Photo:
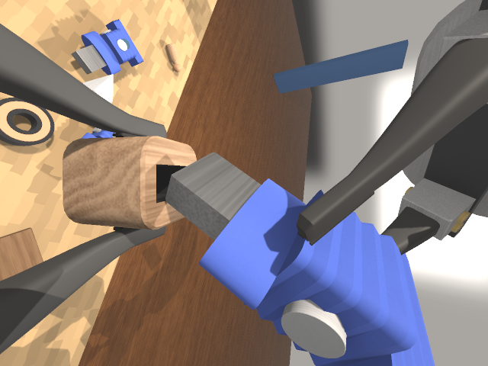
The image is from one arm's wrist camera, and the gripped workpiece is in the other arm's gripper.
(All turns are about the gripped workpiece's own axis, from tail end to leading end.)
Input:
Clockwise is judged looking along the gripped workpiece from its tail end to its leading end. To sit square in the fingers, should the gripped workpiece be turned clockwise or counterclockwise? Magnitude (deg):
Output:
counterclockwise, 28.6 deg
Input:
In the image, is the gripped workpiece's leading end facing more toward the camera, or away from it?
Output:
away
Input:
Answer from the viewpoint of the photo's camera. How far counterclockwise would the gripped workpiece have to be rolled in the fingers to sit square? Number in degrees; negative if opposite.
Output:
28.6
